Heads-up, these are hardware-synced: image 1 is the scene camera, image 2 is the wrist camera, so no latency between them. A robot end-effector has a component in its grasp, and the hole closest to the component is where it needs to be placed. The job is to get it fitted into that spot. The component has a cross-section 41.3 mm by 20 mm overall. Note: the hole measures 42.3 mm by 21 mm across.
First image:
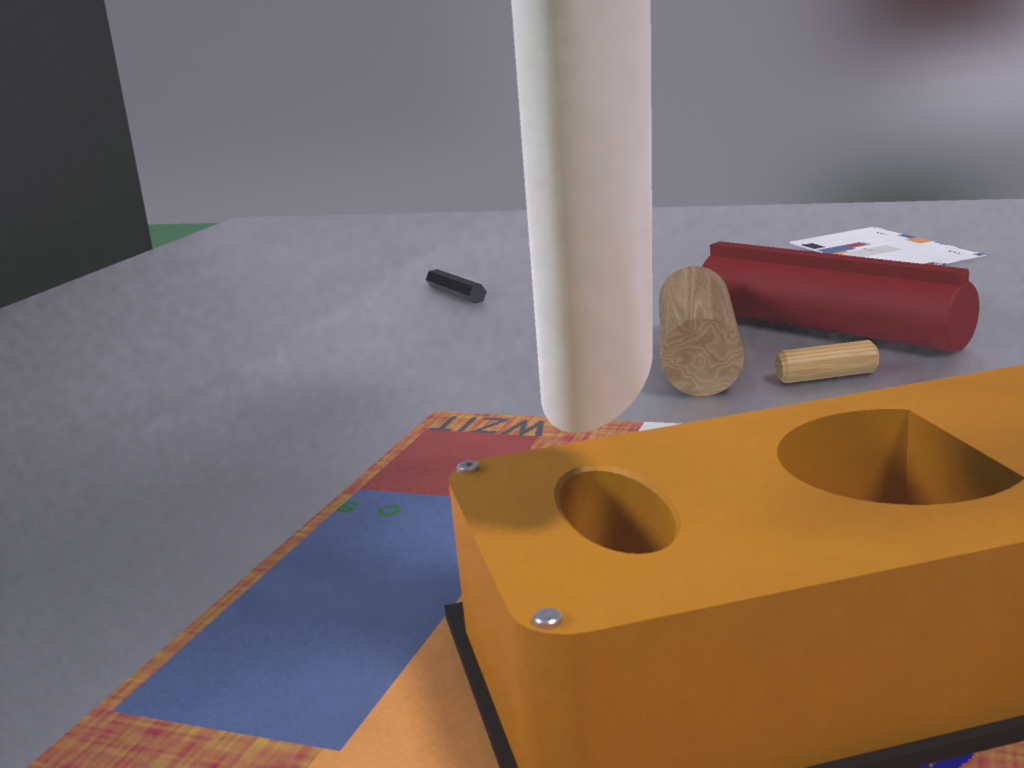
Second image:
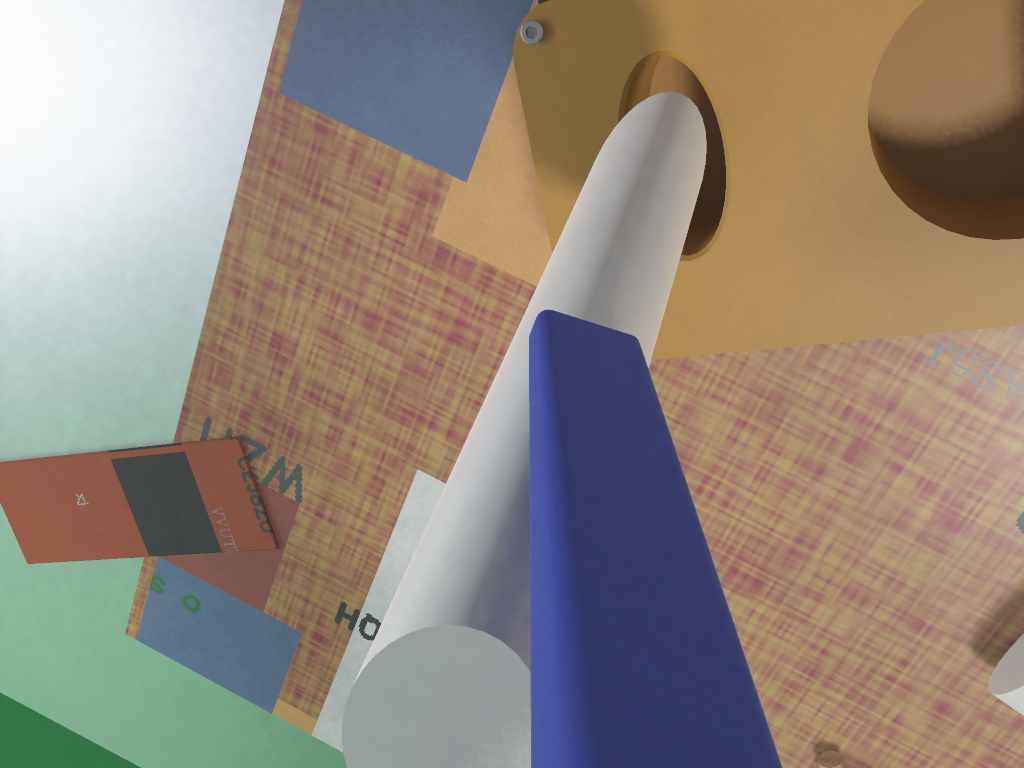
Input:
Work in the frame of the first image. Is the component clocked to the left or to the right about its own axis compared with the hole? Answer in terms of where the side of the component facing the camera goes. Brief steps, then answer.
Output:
Across its tip, its midline runs from (549, 364) to (647, 375)
Matched to the hole, that would run from (549, 380) to (645, 359)
So it's rolled about 32° to the left
So: Left
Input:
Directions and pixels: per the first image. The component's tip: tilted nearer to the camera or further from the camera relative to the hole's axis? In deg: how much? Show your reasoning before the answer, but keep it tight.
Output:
If it were straight, the component would be seen about 71° from end-on
It's seen about 56° from end-on
Its tail end leans 71 - 56 = 15° nearer to the camera, so its tip points further from the camera
So: Further, 15°
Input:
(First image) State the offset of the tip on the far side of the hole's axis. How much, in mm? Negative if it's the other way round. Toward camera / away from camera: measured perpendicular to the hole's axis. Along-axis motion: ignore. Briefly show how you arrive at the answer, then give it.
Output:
The first image: tip at (598, 369), hole at (614, 505)
The second image: tip at (640, 192), hole at (673, 159)
Let g be the gap along the axis, d the offset away from the first image's camera, and s the offset to the right in the first image
s ≈ -1.6 mm
In the first image it looks 26.6 mm out along the axis: 0.9 g + 0.43 d = 26.6
In the second image it looks 8.2 mm out along the axis: 0.24 g - 0.84 d - 0.49 s = 8.2
Solving: g = 29.7 mm, d = -0.3 mm
So: -0.3
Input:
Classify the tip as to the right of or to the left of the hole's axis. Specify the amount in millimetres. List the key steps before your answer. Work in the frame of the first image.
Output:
Tip at (598, 369), hole at (614, 505)
Gap along the axis ≈ 29.7 mm
Pushed straight in, it lands at (607, 506)
Its miss has a component of 7.8 px to the left
Scale that way ≈ 4.89 px/mm
Offset = 7.8 / 4.89 = 1.6 mm
So: Left, 1.6 mm
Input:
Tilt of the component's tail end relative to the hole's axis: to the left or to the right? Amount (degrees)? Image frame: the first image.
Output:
Right, 1°
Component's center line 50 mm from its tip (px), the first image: (588, 129)
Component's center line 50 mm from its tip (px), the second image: (580, 353)
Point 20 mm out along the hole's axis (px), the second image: (657, 180)
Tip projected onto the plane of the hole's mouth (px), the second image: (665, 160)
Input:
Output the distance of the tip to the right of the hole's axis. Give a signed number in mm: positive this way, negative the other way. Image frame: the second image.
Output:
-1.6
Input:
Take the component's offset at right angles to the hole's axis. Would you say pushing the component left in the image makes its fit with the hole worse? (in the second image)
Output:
Yes
